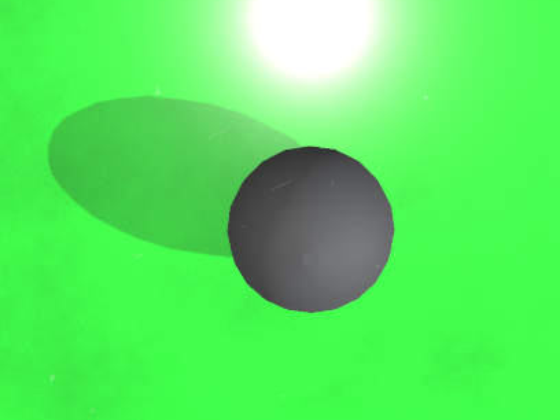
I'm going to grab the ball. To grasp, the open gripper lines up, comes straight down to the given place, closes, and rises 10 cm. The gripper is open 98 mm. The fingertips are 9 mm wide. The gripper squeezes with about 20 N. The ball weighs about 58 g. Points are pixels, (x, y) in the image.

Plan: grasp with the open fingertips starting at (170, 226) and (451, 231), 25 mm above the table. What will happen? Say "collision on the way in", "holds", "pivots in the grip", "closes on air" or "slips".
holds
